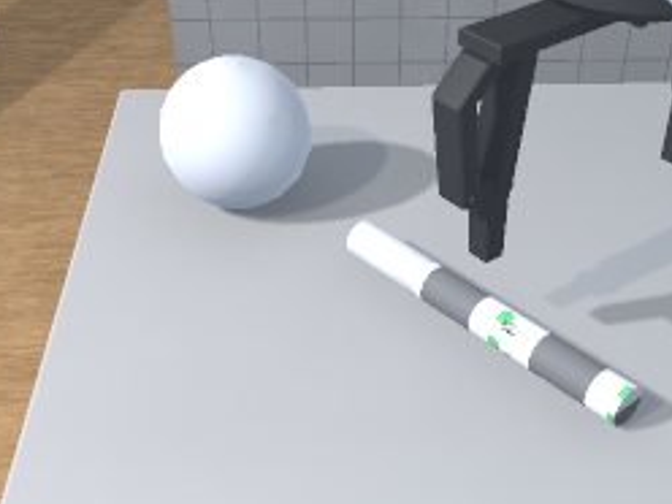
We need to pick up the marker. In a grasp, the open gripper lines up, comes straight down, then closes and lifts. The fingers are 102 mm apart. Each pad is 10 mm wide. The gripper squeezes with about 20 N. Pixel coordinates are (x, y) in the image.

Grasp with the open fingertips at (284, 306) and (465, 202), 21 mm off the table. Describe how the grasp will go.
The fingers miss it, and close on air.
